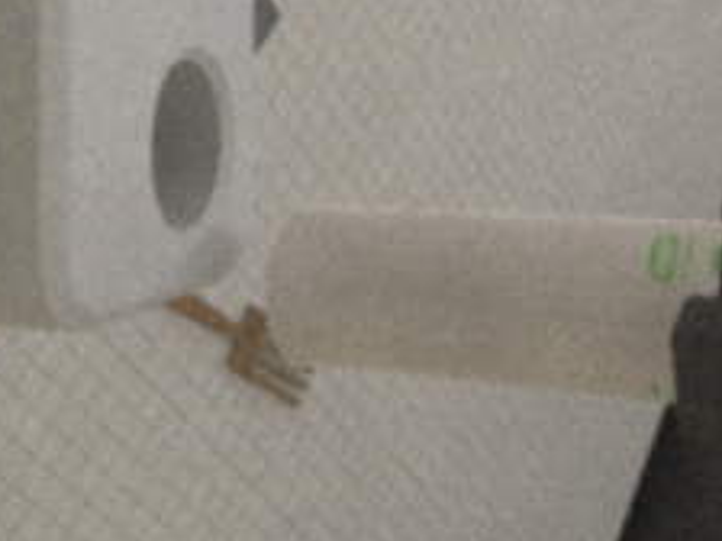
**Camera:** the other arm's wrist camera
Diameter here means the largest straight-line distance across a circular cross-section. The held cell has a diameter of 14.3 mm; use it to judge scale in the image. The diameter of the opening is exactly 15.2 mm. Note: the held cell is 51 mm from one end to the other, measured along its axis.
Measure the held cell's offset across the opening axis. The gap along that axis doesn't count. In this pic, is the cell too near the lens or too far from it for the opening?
Too far
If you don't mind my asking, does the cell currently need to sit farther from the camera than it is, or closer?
closer
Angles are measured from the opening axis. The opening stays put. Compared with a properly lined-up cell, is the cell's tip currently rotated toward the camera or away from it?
The tip is rotated 6.9° away from the camera.
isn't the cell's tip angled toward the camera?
no
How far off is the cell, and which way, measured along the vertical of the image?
11.9 mm toward the bottom
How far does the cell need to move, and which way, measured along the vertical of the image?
11.9 mm toward the top
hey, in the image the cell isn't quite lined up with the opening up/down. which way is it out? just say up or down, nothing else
down
